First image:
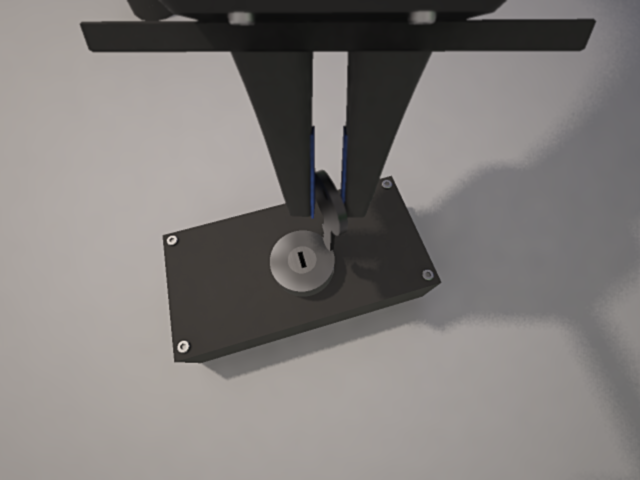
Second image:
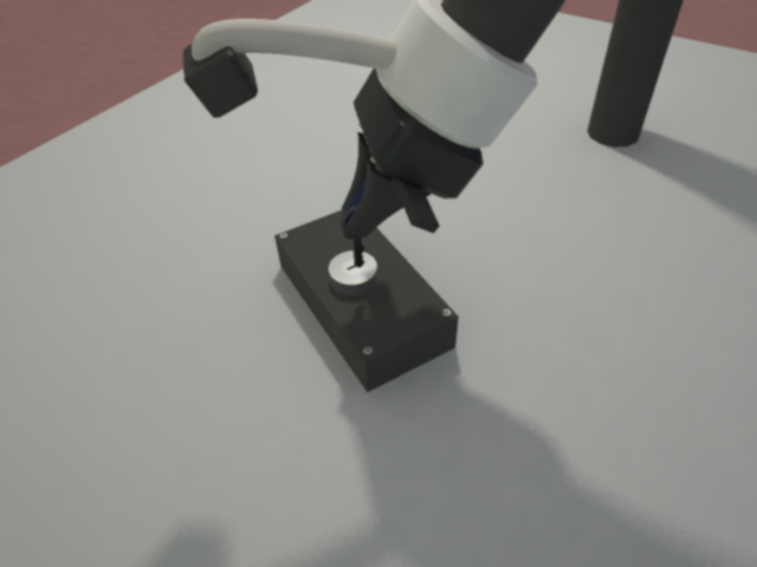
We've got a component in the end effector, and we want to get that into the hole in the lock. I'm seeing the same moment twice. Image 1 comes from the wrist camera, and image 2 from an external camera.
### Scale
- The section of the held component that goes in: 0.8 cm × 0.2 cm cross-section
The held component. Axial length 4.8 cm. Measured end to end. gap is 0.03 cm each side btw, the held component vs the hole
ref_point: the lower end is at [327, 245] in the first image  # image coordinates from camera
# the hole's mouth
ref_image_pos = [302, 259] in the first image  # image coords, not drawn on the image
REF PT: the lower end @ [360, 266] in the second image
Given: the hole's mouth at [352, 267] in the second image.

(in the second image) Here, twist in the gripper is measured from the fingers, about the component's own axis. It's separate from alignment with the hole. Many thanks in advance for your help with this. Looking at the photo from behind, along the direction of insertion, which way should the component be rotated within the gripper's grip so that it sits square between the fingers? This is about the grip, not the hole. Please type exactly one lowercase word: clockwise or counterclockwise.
clockwise
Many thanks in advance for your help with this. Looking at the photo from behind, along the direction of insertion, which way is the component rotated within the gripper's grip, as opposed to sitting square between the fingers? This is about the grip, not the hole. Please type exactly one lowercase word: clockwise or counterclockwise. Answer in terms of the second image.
counterclockwise
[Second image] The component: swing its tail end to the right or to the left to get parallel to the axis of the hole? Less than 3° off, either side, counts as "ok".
ok
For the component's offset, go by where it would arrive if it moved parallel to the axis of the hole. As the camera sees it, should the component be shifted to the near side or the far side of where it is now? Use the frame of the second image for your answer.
the far side
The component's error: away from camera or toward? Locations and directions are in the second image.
Toward the camera.
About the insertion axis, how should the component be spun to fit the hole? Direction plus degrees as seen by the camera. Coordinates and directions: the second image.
CW 9°
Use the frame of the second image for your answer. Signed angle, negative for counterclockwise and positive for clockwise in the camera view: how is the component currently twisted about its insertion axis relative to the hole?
-9°
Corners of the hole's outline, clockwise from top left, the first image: [297, 252], [302, 251], [307, 267], [301, 268]
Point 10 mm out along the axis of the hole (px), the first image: [300, 252]
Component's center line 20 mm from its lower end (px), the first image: [328, 225]
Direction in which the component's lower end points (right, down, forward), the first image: [0.02, 0.38, 0.92]
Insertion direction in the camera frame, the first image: [0.02, 0.38, 0.92]
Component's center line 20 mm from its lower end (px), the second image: [358, 243]
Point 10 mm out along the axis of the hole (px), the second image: [351, 256]
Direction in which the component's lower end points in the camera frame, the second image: [0.03, 0.70, 0.71]
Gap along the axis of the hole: 11 mm
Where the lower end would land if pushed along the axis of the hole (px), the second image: [361, 279]
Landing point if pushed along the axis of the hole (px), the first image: [327, 254]
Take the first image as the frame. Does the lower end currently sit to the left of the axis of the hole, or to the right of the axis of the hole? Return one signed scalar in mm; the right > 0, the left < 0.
13
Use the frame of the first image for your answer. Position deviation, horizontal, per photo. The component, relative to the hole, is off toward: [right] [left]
Right
